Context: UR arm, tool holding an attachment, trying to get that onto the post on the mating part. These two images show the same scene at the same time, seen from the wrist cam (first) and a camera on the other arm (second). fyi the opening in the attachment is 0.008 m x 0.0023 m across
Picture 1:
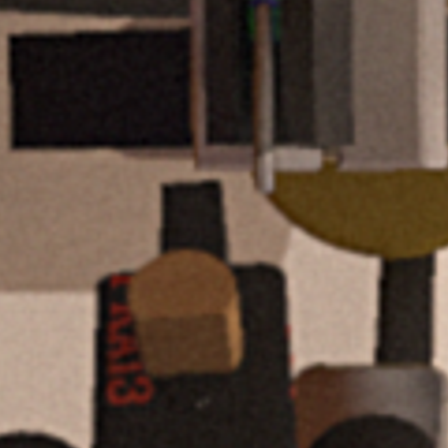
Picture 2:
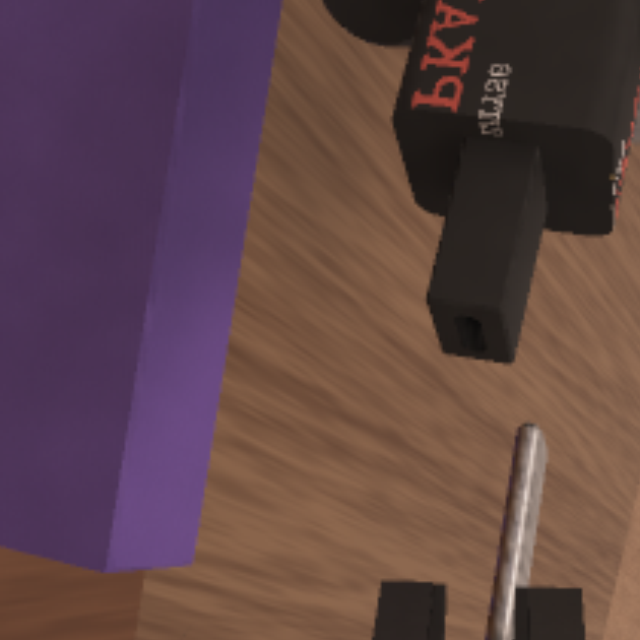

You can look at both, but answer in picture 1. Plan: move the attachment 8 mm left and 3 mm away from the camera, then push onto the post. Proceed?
Not yet. That move goes the wrong way. Tilt the attachment's back end 3.1° left, pivoting on its leading end. Shift the attachment 8 mm right and 3 mm away from the camera. Then guide it straight on.
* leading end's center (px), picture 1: (195, 217)
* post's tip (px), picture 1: (262, 175)
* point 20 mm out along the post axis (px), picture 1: (260, 310)
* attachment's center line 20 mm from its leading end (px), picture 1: (198, 361)
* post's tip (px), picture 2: (533, 435)
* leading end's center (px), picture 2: (470, 334)
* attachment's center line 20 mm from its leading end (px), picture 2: (516, 134)
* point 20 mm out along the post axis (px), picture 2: (566, 215)
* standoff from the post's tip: 10 mm
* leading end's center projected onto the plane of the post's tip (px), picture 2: (453, 440)
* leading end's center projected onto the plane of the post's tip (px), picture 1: (199, 153)
